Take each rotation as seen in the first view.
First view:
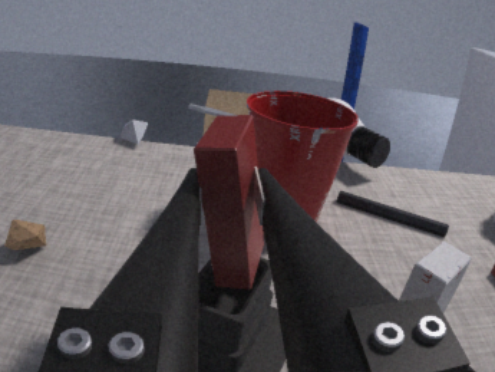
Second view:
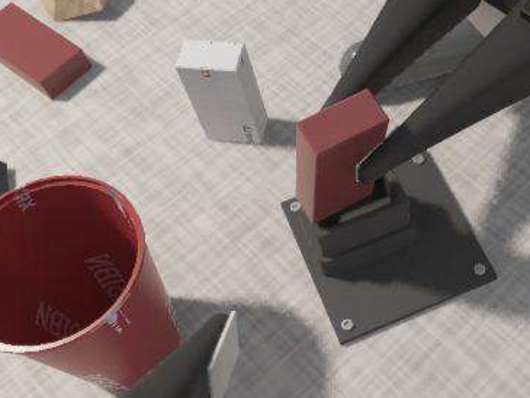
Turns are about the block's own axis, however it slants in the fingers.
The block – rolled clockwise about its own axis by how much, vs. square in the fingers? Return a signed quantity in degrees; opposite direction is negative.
17
